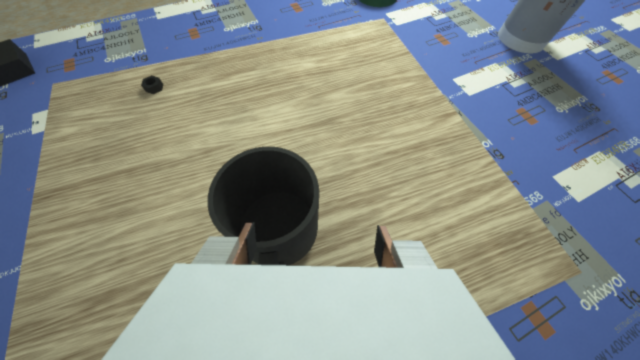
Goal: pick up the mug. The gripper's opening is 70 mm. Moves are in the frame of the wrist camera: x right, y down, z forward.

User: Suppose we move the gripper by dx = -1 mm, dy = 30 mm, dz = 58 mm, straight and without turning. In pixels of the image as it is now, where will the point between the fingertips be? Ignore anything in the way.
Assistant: [315, 258]

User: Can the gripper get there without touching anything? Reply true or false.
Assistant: false

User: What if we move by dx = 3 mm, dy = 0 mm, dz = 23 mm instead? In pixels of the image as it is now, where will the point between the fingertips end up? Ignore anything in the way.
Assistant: [320, 229]

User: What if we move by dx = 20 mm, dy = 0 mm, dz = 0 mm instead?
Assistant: [350, 237]
